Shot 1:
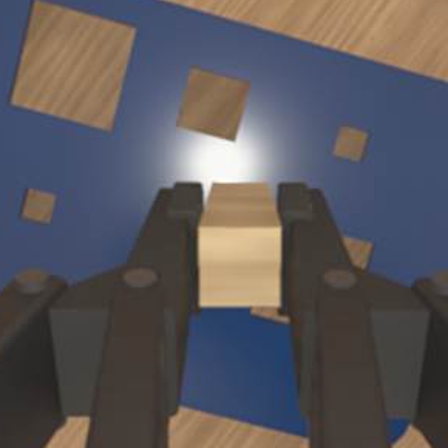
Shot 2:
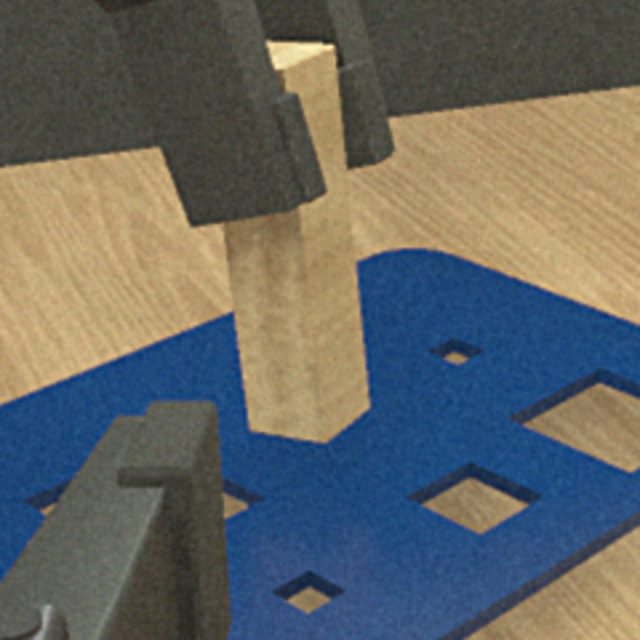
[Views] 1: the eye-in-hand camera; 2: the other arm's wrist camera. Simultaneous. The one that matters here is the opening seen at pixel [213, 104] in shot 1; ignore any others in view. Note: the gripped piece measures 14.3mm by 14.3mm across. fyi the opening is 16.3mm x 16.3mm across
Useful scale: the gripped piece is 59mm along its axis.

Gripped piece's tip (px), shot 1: [240, 209]
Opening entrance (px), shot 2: [475, 496]
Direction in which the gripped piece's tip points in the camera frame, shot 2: [0.06, 0.87, 0.49]
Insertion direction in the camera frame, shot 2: [-0.03, 0.83, 0.55]
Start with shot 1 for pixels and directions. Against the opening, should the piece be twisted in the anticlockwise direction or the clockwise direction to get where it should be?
clockwise
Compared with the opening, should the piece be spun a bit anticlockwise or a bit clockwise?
clockwise
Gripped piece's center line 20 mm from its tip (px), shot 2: [297, 305]
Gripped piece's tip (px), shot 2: [310, 420]
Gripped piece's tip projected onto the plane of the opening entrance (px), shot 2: [312, 474]
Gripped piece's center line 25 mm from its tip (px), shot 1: [240, 229]
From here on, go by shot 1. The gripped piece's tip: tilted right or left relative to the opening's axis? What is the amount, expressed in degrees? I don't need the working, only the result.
1° right
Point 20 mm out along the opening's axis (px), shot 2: [479, 389]
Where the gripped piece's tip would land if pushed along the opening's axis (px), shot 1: [239, 207]
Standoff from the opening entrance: 10 mm
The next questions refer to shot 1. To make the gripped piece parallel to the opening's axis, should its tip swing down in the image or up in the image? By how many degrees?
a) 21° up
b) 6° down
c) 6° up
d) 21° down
b
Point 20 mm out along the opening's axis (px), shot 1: [212, 97]
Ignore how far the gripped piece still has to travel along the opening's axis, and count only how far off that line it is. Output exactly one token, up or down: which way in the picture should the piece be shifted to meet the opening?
up
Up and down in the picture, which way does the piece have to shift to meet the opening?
Up
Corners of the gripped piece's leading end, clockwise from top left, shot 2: [250, 431], [296, 397], [369, 409], [325, 444]
